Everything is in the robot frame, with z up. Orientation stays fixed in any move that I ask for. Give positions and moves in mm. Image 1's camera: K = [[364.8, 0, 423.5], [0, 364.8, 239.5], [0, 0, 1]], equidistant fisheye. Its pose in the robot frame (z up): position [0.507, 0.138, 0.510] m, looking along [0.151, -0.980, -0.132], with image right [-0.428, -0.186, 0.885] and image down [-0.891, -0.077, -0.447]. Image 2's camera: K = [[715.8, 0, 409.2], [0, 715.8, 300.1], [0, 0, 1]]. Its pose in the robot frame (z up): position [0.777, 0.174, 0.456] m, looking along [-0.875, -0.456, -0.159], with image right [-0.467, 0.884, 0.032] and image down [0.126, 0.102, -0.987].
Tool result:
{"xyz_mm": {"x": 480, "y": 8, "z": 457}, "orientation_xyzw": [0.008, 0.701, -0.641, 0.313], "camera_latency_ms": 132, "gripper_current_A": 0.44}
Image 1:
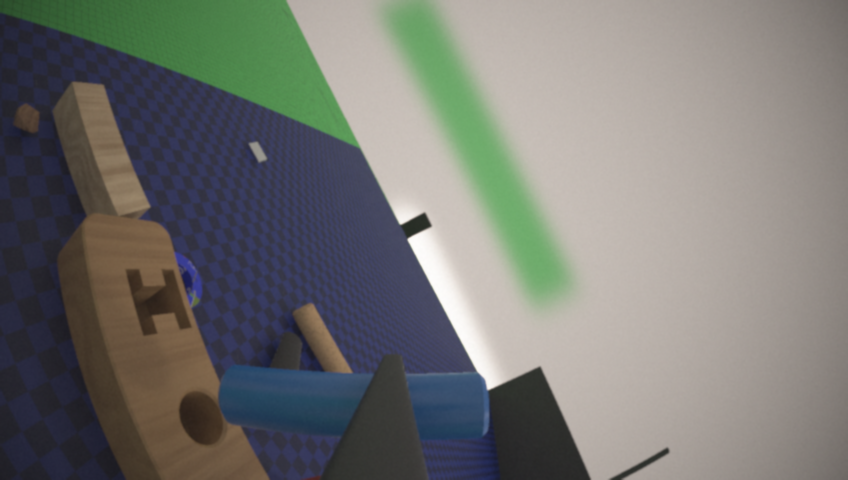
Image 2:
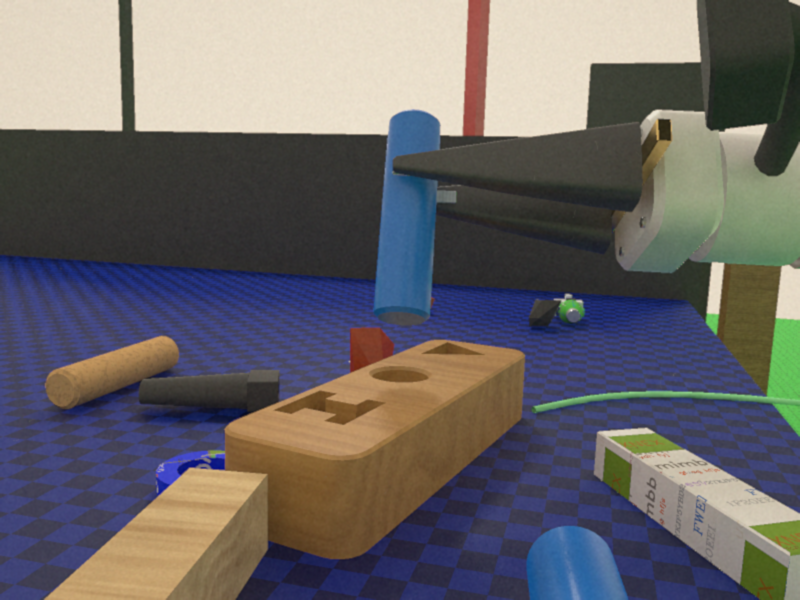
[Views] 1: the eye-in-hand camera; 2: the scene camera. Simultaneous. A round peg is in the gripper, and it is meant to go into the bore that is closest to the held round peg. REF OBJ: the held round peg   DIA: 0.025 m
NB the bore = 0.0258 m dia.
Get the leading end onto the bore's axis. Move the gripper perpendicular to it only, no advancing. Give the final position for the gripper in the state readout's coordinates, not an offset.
{"x": 475, "y": 5, "z": 457}
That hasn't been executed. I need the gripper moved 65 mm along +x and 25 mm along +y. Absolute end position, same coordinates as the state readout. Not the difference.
{"x": 545, "y": 33, "z": 457}
